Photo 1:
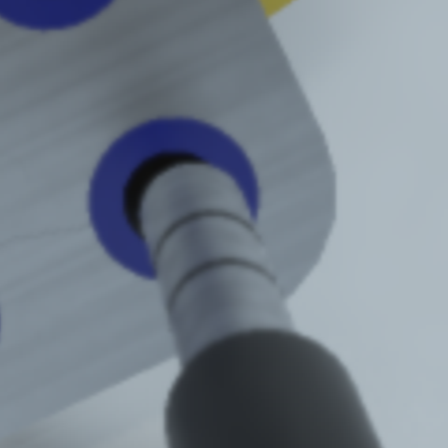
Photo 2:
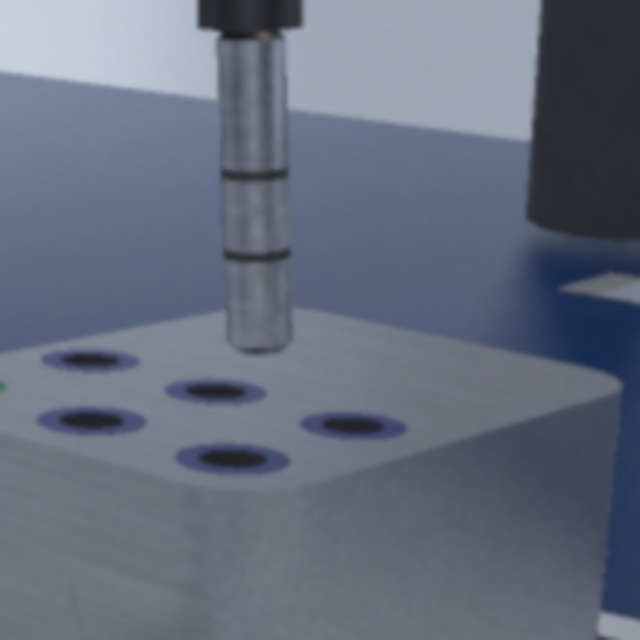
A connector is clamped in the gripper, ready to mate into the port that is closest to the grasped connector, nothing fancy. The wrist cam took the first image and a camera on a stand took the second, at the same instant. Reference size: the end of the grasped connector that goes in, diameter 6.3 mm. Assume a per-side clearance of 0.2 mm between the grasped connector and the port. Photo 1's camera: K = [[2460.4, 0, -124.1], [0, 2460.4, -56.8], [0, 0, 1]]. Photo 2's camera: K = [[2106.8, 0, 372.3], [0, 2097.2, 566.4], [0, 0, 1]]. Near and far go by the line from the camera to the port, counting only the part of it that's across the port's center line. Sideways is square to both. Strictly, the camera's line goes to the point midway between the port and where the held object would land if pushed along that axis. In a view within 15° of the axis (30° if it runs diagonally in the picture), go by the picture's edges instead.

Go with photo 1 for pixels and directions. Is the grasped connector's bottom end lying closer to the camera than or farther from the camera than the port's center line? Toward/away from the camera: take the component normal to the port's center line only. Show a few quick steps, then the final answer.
Photo 1: tip at [191, 208], port at [173, 199]
Photo 2: tip at [260, 349], port at [232, 459]
Let g be the gap along the axis, d the offset away from photo 1's camera, and s the offset to the right in photo 1
s ≈ 0.8 mm
In photo 1 it looks 0.9 mm out along the axis: 0.3 g + 0.95 d - 0.01 s = 0.9
In photo 2 it looks 10.5 mm out along the axis: 0.96 g - 0.2 d - 0.19 s = 10.5
Solving: g = 10.6 mm, d = -2.4 mm
Answer: closer
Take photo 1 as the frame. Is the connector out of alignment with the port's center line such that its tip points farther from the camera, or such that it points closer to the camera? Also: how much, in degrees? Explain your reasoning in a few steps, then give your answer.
If it were straight, the connector would be seen about 18° from end-on
It's seen about 21° from end-on
Its tail end leans 21 - 18 = 3° farther from the camera, so its tip points closer to the camera
Answer: closer, 3 degrees
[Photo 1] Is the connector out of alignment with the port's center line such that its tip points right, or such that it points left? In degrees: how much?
right, 2 degrees
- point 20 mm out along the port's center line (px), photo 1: [214, 296]
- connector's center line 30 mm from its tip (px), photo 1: [262, 419]
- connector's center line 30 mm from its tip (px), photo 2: [250, 27]
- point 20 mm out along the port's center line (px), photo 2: [239, 253]
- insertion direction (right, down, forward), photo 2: [-0.05, 0.95, 0.32]
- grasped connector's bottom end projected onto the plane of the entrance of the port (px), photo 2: [255, 456]
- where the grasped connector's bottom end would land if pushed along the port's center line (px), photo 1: [170, 162]
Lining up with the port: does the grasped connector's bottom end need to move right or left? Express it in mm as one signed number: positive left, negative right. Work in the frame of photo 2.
2.2
